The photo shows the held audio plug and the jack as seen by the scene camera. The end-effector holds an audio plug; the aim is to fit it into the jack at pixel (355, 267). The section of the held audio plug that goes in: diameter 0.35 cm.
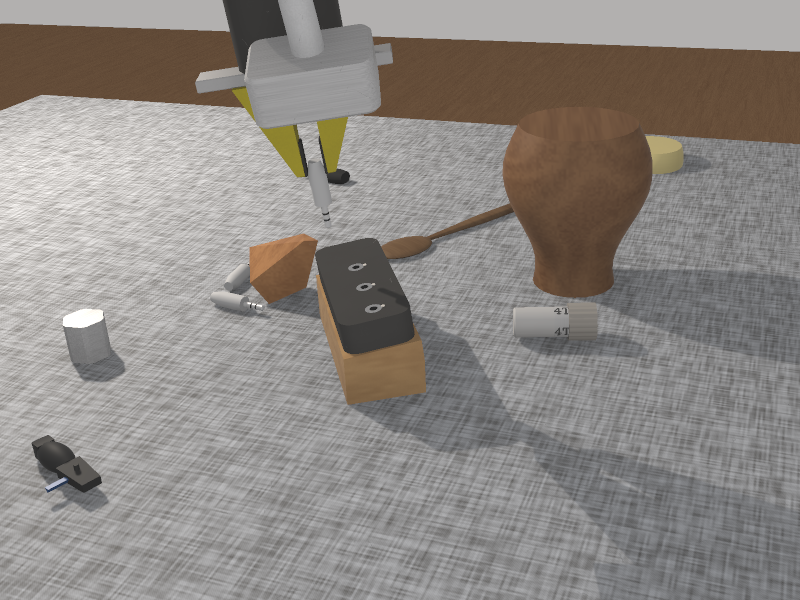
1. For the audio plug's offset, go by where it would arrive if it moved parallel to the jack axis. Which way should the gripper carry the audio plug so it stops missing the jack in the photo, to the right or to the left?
It should carry it to the right.
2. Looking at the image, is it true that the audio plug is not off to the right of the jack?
Yes
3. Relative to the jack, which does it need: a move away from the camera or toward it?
away
